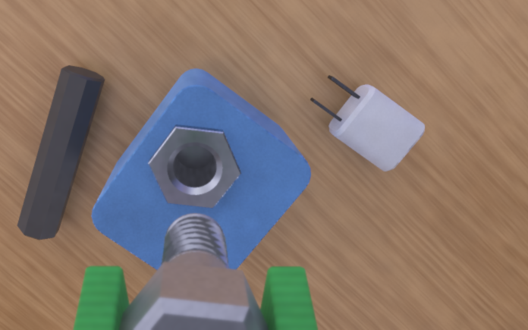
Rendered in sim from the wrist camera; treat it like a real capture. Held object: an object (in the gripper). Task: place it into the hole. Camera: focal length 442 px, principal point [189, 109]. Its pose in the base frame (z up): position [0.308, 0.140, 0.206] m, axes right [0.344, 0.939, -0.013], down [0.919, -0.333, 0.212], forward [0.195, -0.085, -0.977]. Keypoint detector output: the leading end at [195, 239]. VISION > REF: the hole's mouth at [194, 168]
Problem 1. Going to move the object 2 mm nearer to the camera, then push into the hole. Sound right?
Yes. It's already straight, so go ahead.

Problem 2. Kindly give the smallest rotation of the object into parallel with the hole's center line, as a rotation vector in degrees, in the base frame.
[0, 0, 0]

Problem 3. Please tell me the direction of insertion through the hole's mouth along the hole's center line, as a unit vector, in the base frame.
[0.00, 0.00, -1.00]

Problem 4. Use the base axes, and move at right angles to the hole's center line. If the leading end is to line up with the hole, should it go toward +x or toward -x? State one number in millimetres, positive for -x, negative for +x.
2
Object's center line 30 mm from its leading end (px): [195, 317]
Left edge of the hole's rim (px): [172, 168]
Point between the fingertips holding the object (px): [195, 300]
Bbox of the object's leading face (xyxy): [167, 214, 222, 264]
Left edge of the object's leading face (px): [167, 239]
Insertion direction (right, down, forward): [0.01, -0.21, 0.98]
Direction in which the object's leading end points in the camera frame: [0.01, -0.21, 0.98]
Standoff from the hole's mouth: 48 mm
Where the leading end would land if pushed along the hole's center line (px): [195, 174]
